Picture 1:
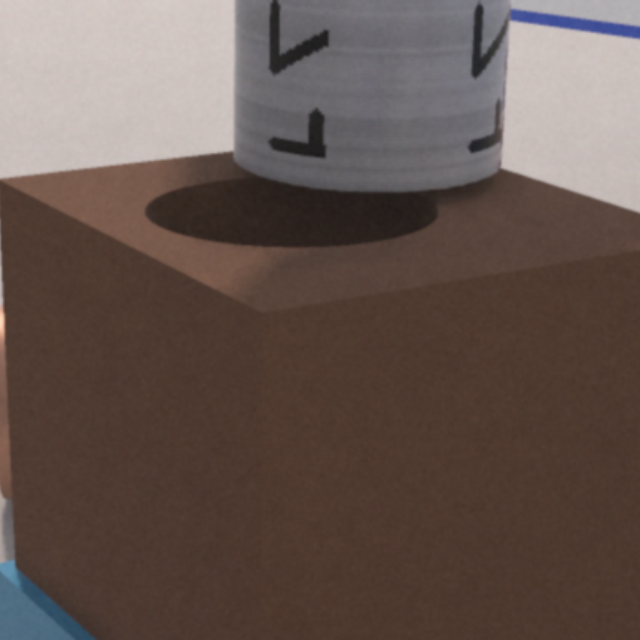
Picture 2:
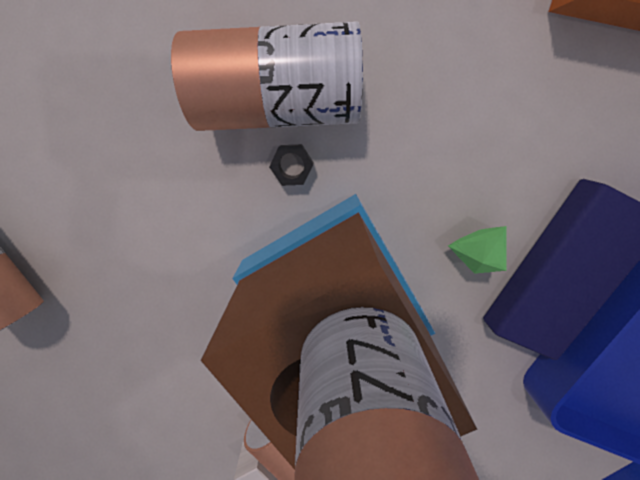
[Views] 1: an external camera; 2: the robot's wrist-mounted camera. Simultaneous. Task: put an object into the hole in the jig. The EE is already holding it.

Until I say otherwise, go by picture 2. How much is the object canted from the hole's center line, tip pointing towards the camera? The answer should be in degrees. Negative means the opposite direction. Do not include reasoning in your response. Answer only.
1

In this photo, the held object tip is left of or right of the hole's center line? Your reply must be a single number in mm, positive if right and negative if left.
11

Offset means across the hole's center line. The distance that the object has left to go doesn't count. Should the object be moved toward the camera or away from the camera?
away from the camera

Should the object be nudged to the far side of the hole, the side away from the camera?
Yes
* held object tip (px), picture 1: (367, 160)
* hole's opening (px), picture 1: (291, 209)
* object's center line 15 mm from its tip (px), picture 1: (371, 38)
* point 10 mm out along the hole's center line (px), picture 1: (292, 123)
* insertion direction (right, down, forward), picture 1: [-0.01, 0.94, 0.35]
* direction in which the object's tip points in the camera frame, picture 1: [-0.02, 0.93, 0.36]
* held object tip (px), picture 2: (360, 358)
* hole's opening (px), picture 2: (326, 400)
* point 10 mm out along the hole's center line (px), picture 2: (327, 428)
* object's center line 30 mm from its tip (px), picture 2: (378, 459)
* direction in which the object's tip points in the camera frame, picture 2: [-0.01, -0.35, 0.94]
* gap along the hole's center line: 2 mm
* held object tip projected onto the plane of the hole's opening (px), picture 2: (359, 353)
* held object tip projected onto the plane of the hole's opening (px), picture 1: (366, 177)
